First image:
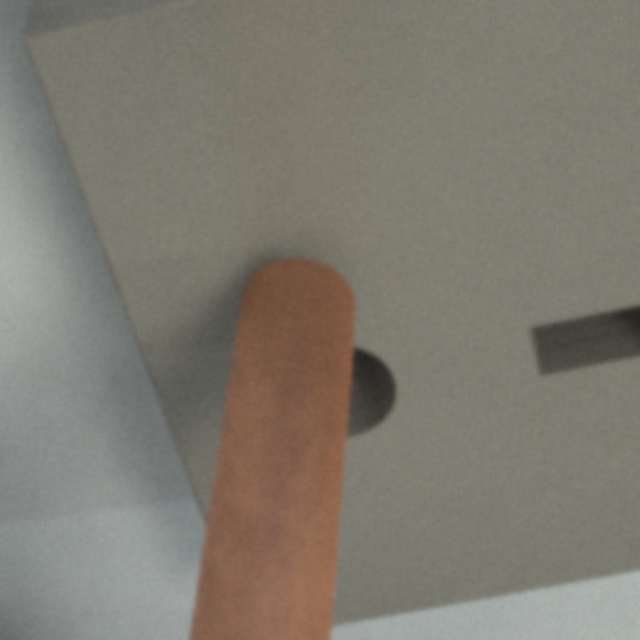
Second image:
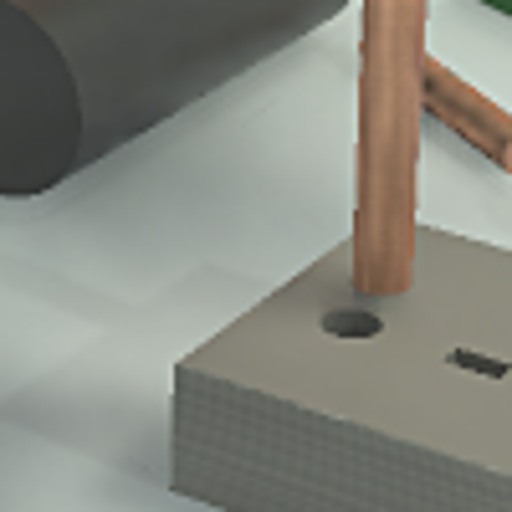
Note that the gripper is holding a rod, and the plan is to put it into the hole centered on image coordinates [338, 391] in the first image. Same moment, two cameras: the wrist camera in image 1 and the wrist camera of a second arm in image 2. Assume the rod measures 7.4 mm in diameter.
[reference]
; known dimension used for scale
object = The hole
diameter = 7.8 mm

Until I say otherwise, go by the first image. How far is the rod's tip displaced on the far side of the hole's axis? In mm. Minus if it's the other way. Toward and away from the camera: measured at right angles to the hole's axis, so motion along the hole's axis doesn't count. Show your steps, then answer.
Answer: The first image: tip at (298, 306), hole at (338, 391)
The second image: tip at (381, 283), hole at (350, 323)
Let g be the gap along the axis, d the offset away from the first image's camera, and s the offset to the right in the first image
s ≈ -2.7 mm
In the first image it looks -5.5 mm out along the axis: 0.6 g + 0.8 d + 0.01 s = -5.5
In the second image it looks 5.2 mm out along the axis: 0.89 g - 0.34 d - 0.3 s = 5.2
Solving: g = 1.8 mm, d = -8.2 mm
So: -8.2

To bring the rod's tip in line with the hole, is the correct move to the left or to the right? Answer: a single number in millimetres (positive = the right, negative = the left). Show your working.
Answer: Tip at (298, 306), hole at (338, 391)
Gap along the axis ≈ 1.8 mm
Pushed straight in, it lands at (299, 290)
Its miss has a component of 40.7 px to the left
Scale that way ≈ 15.09 px/mm
Offset = 40.7 / 15.09 = 2.7 mm
So: 2.7

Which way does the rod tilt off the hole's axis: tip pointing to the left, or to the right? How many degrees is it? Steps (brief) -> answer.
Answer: Tip at (298, 306)
30 mm back along its center line: (261, 626)
If it were straight, that would be at (290, 628)
The difference has a component of 28.8 px to the left
At about 18.88 px/mm, that's 28.8 / 18.88 = 1.5 mm
Its rear end leans asin(1.5 / 30) = 3° that way, so its tip points to the right
So: right, 3°

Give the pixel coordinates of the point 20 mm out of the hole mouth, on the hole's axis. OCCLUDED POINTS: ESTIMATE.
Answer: (338, 593)

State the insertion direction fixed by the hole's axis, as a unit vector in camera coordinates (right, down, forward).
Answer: [0.04, -0.54, 0.84]

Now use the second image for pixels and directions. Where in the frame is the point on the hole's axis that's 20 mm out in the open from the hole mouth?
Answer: (363, 168)

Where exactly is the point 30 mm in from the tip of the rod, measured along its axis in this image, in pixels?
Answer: (392, 43)

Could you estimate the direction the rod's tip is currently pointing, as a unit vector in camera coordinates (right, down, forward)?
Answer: [-0.03, 0.83, 0.56]

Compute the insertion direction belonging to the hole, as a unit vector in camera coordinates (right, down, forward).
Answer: [-0.07, 0.81, 0.59]

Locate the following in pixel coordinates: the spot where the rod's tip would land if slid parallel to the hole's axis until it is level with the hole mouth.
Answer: (380, 296)

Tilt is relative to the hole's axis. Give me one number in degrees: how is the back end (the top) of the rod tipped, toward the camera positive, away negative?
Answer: -2°

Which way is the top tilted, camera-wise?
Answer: Away from the camera.
